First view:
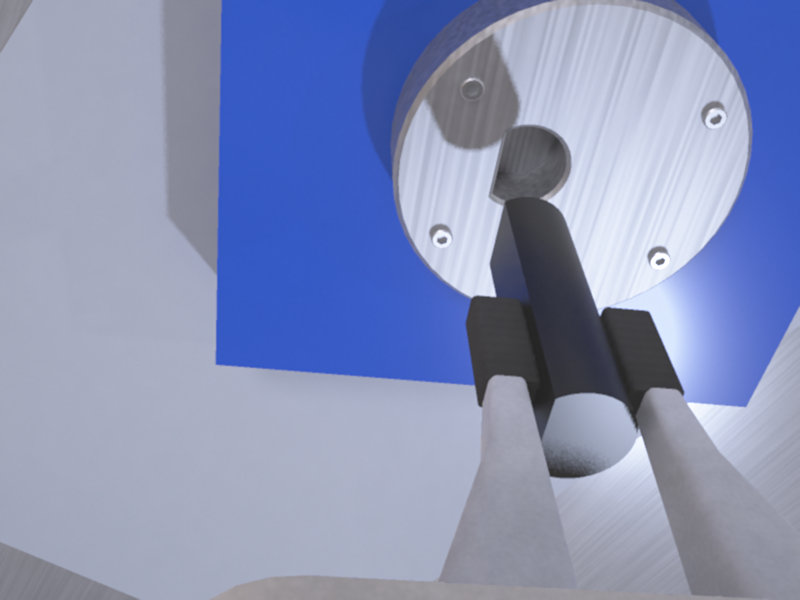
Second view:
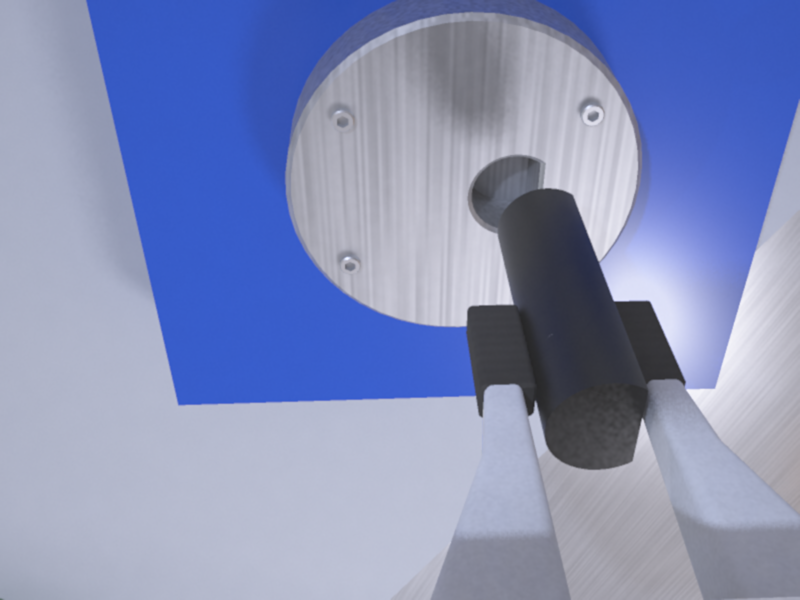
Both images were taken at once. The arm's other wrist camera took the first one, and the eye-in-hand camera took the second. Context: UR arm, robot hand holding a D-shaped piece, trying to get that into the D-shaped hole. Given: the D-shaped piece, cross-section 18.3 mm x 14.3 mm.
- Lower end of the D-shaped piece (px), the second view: (542,228)
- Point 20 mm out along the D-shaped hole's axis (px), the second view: (527,246)
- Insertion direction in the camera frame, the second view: [-0.04, -0.61, 0.80]
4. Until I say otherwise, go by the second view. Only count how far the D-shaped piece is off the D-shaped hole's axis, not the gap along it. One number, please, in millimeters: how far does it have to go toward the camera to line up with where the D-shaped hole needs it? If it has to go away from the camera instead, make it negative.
-3.6 mm
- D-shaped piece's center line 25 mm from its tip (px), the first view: (543,313)
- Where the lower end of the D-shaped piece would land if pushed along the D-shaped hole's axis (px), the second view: (527,177)
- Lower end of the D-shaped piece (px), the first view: (522,236)
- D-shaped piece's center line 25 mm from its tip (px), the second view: (566,304)
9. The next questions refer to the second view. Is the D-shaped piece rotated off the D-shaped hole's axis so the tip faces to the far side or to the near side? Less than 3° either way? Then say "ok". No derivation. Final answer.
ok
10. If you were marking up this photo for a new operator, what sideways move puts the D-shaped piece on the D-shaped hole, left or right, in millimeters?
Left, 3.9 mm
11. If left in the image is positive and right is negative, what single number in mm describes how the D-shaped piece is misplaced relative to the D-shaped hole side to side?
-3.9 mm
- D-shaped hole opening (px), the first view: (524,167)
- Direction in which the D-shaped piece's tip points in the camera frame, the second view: [-0.04, -0.61, 0.80]
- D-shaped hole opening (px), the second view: (513,196)
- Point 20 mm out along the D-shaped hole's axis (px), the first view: (539,216)
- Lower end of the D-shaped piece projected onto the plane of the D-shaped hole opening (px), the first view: (508,185)
